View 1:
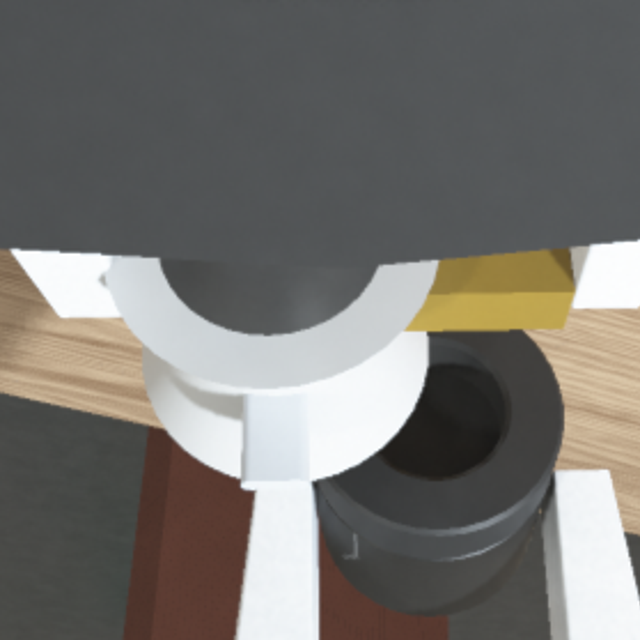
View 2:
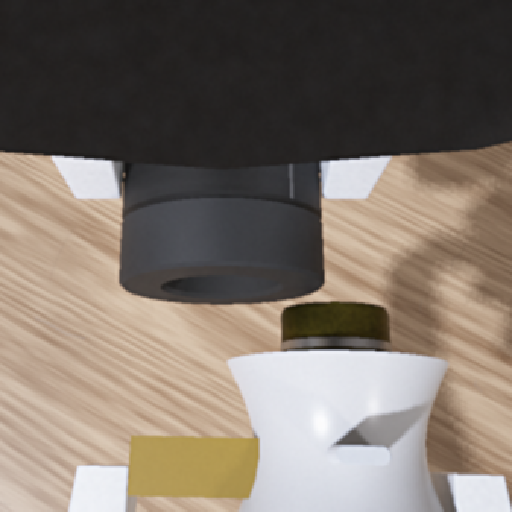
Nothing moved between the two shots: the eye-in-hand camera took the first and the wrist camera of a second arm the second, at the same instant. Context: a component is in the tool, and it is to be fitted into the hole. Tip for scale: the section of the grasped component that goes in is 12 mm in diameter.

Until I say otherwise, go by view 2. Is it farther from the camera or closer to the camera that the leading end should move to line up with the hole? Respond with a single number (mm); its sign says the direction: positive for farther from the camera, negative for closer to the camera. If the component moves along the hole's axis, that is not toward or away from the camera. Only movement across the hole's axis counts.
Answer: -3.2

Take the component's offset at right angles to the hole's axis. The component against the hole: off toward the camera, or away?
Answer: away
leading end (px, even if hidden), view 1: (288, 375)
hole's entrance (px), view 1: (433, 406)
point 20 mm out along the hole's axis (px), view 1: (442, 295)
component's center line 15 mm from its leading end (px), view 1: (277, 291)
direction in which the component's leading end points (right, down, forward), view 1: [0.04, 0.52, 0.85]
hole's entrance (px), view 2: (221, 287)
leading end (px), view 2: (334, 310)
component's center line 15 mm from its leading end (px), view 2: (338, 454)
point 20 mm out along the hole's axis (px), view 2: (221, 486)
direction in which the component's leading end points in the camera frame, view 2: [0.02, -0.93, 0.36]
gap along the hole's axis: 2.1 mm
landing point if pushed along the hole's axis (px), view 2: (333, 291)
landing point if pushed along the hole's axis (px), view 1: (289, 385)
